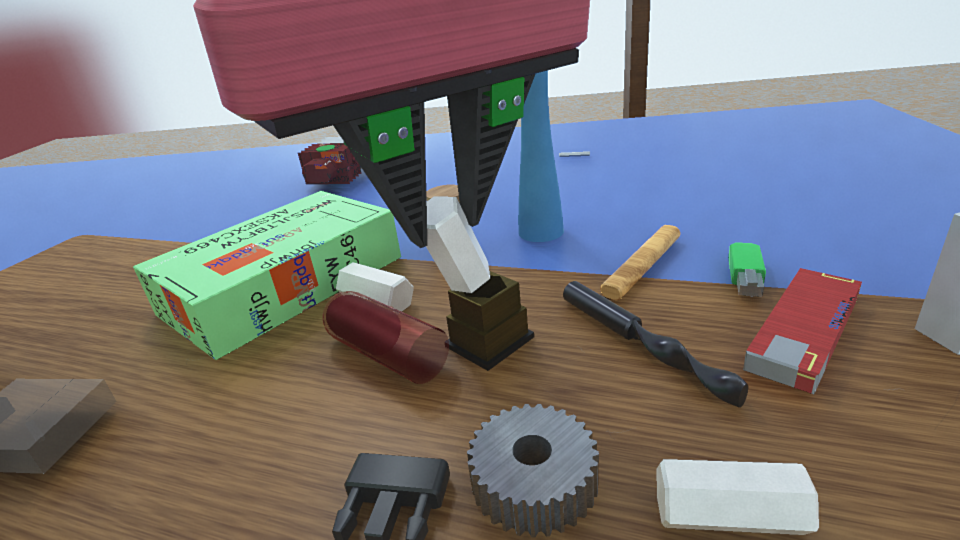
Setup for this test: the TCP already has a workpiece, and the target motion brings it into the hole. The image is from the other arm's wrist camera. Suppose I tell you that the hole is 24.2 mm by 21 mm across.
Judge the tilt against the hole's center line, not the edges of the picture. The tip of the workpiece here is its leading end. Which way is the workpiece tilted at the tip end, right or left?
Right
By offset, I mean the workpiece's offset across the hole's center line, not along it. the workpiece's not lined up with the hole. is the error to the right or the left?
to the left
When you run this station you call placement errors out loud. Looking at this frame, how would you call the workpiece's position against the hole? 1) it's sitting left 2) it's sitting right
1
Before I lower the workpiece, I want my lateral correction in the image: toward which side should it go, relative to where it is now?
The right.
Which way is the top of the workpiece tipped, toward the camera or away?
toward
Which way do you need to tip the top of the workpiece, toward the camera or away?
away
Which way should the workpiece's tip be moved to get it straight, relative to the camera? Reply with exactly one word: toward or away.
toward
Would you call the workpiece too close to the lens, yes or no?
No
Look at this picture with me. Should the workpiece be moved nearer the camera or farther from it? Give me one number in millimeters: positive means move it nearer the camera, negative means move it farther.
+1.6 mm
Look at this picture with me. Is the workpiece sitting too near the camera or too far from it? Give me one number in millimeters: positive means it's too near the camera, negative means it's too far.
-1.6 mm
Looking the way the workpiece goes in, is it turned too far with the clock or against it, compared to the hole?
With it
